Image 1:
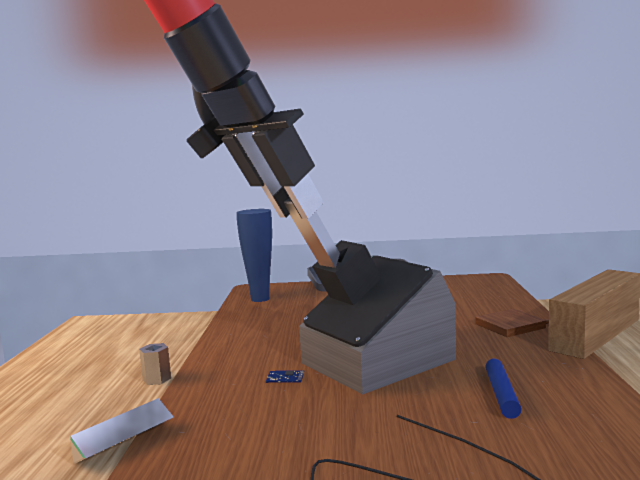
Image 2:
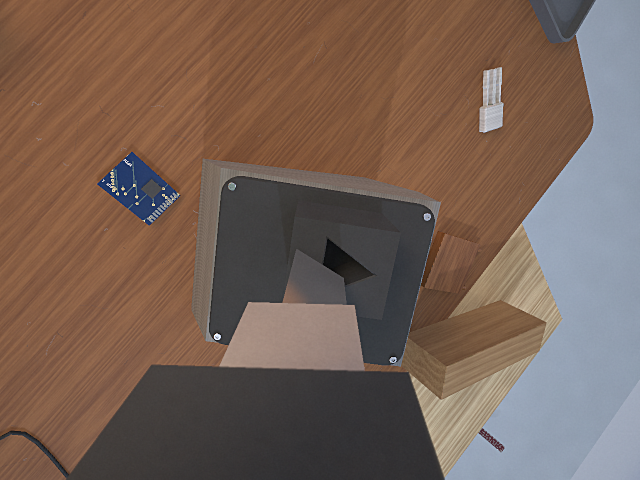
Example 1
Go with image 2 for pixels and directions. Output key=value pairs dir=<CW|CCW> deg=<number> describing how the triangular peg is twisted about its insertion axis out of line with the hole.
dir=CCW deg=6
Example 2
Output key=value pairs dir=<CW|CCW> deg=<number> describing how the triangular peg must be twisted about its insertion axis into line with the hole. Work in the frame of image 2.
dir=CW deg=6
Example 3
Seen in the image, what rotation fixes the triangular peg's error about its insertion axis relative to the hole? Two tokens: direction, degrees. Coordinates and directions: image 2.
clockwise 6
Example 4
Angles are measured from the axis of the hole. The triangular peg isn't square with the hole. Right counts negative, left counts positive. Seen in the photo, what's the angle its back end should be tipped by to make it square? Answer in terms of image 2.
-2°
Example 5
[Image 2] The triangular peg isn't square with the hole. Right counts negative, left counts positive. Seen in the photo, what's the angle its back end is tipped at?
2°
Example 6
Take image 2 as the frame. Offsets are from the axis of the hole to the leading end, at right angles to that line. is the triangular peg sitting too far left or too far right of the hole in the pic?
too far left
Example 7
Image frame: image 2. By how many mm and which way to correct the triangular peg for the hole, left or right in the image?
12 mm right
